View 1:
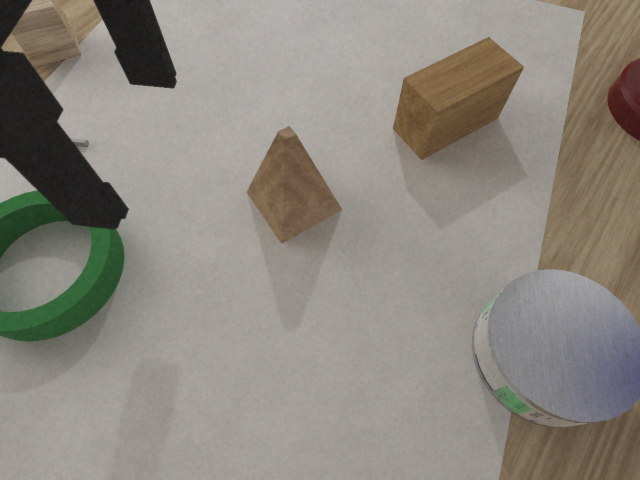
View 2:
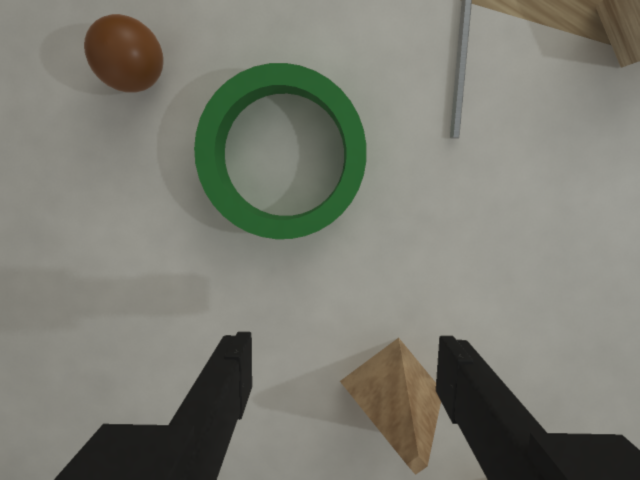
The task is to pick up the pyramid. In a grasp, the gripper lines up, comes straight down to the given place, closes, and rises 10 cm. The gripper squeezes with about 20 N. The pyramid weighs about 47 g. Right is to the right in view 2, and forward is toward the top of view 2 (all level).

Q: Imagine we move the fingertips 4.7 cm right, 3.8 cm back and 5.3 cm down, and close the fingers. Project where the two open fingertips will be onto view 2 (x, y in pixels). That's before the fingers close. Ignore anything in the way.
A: (355, 379) and (489, 382)

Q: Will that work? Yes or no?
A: No

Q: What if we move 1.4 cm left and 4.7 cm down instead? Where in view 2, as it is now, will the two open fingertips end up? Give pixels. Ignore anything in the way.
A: (240, 317) and (383, 320)

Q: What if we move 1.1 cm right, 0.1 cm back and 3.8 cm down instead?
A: (288, 325) and (437, 328)

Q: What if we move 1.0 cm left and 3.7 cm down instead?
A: (245, 325) and (396, 328)

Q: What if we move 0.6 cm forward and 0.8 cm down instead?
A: (255, 336) and (432, 339)

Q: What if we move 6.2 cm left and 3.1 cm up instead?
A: (47, 404) and (276, 408)

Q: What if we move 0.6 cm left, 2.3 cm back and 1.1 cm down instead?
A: (243, 397) and (412, 400)

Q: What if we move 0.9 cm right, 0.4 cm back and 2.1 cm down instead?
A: (280, 347) and (444, 350)
